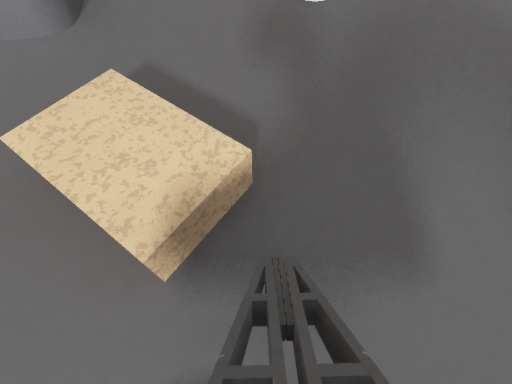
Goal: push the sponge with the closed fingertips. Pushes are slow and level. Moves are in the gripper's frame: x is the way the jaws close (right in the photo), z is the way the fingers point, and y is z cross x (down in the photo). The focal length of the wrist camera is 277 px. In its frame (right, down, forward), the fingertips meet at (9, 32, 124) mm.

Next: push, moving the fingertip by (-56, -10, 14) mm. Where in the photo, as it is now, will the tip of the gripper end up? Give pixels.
(157, 229)

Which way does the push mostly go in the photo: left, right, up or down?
left

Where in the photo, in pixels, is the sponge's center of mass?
(134, 162)

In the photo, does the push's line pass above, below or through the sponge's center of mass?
Below it

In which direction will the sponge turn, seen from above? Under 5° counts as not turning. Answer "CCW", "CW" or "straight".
CW
